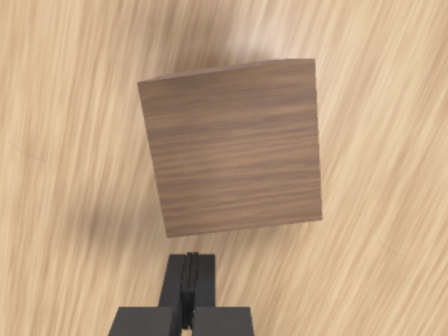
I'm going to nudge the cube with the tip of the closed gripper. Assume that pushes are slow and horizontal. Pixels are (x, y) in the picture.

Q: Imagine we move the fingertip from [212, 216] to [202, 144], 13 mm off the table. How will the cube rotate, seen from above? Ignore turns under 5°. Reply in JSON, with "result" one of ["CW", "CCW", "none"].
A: {"result": "CW"}
